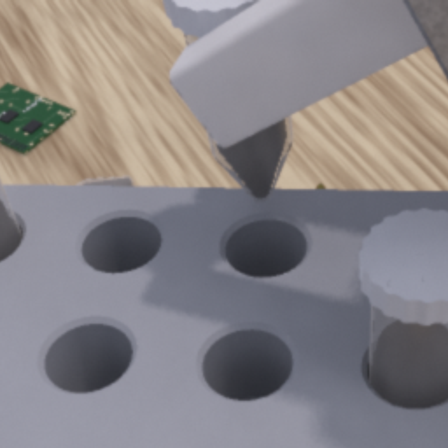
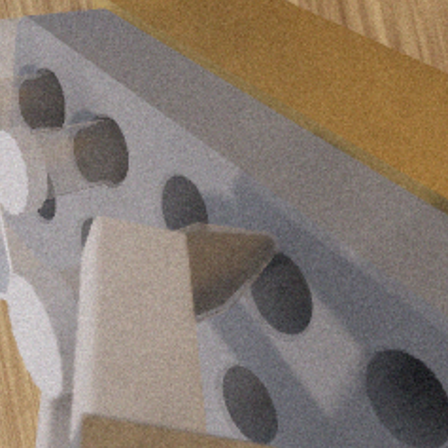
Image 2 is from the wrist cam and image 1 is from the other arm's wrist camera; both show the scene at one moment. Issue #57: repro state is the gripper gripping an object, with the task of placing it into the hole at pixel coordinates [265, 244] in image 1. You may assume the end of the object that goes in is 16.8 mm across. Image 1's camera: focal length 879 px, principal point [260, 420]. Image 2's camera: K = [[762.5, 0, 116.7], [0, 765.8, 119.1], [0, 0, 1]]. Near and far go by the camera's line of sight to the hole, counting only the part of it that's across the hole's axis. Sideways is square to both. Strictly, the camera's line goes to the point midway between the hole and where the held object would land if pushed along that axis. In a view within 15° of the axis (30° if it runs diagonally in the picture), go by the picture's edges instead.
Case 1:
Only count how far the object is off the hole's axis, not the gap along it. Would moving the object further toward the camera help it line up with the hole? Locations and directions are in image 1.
Yes
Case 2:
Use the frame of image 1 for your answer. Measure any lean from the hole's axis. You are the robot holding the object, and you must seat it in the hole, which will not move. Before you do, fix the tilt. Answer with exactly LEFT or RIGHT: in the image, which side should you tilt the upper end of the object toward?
RIGHT
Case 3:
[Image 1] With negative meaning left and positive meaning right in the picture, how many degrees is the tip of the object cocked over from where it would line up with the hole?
3.5°
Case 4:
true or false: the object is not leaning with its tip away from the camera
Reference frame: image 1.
false
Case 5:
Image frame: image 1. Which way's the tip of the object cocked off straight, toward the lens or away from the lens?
Away
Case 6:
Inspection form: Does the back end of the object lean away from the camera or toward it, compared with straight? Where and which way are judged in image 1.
The back end leans 4.7° toward the camera.
